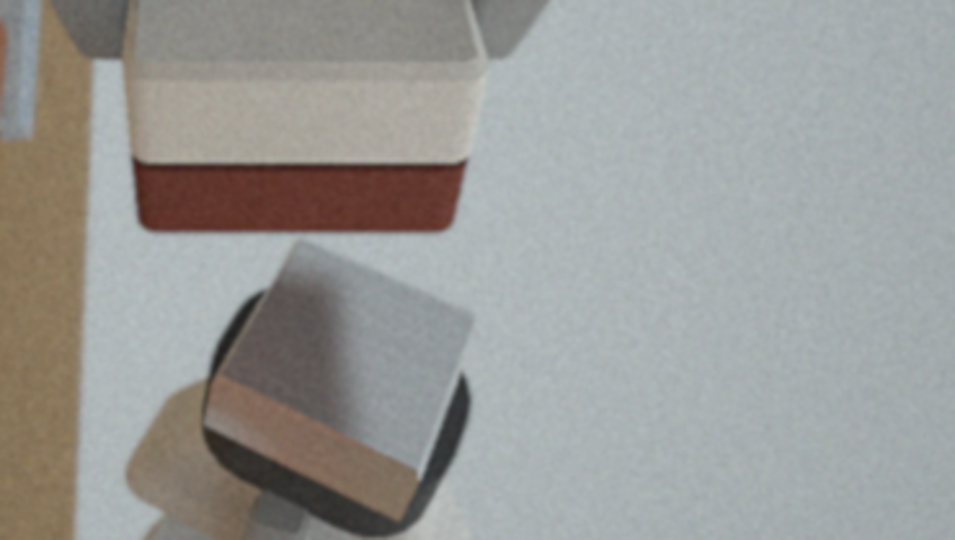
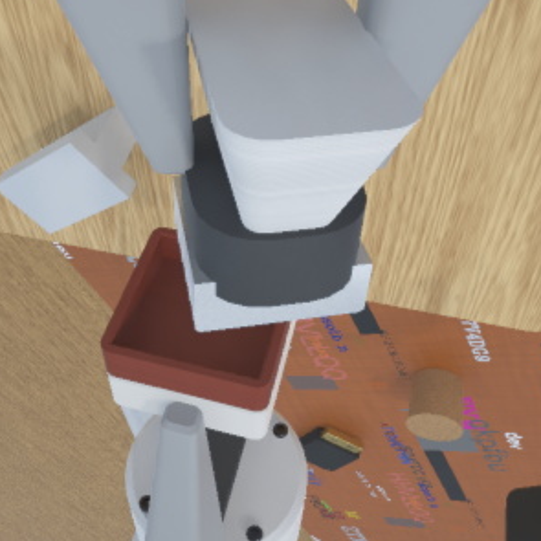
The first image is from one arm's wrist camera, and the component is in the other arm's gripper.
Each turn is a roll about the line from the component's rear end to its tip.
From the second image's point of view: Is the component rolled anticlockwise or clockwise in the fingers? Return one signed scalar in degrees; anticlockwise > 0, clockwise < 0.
9
